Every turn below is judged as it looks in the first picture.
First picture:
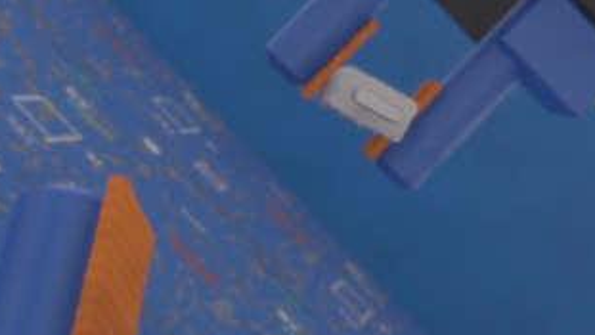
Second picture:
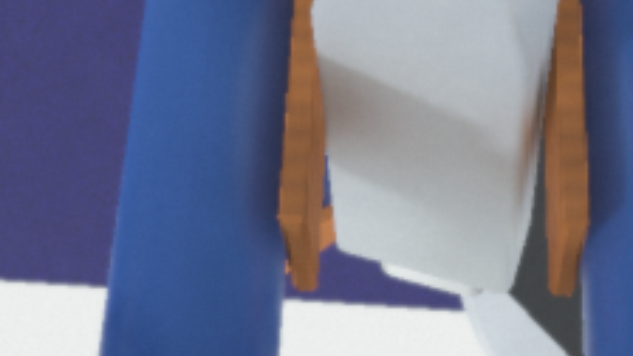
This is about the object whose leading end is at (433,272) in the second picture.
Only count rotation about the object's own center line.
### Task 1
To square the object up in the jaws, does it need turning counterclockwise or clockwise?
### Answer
clockwise

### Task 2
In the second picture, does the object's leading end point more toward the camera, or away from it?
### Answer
away
